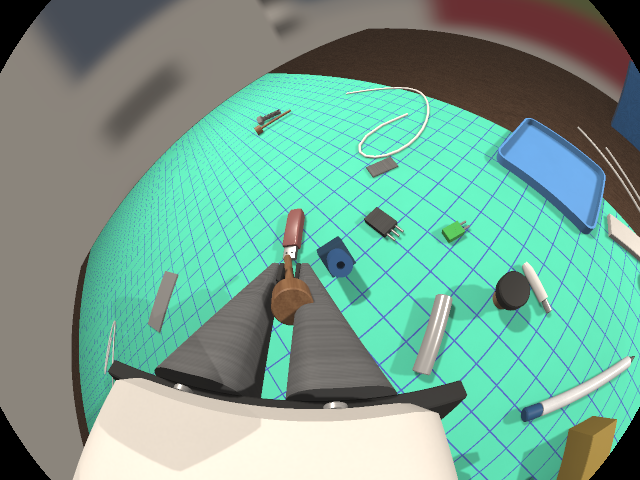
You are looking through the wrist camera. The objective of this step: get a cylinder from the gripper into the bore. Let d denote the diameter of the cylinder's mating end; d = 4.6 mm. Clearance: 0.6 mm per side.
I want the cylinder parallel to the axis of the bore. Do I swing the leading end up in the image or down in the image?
down

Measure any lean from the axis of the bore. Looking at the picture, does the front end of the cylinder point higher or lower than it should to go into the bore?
higher

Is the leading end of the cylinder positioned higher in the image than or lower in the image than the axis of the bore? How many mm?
higher, 5.8 mm

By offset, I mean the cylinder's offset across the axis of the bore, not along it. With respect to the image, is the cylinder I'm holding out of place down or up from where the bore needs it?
up

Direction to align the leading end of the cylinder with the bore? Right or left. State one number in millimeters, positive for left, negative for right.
-34.9

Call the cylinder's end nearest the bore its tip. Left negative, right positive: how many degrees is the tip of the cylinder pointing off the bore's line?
-9°

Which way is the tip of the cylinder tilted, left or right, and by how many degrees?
Left, 9 degrees

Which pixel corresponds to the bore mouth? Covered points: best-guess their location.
(340, 265)

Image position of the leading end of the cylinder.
(287, 257)

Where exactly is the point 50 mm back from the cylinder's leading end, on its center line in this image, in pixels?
(290, 286)

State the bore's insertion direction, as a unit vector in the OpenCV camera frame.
[-0.01, -0.07, 1.00]

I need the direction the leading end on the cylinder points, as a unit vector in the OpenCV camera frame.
[-0.16, -0.17, 0.97]

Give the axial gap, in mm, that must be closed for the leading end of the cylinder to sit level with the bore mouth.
Unclear when looking along the axis: roughly 0 to 12 mm. A side view would settle it.

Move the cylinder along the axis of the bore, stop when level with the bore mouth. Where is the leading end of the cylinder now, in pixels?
(288, 256)
